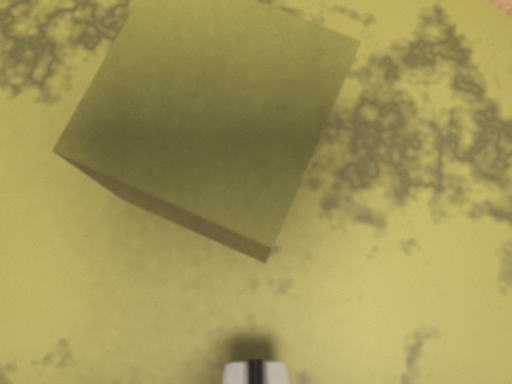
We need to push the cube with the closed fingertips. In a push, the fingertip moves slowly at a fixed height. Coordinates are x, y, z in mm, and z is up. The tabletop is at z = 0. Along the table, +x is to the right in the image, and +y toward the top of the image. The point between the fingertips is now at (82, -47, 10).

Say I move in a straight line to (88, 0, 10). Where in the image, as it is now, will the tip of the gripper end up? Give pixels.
(282, 145)

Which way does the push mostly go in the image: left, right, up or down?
up

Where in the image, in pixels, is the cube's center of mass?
(220, 134)

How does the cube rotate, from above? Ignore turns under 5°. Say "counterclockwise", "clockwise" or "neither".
counterclockwise
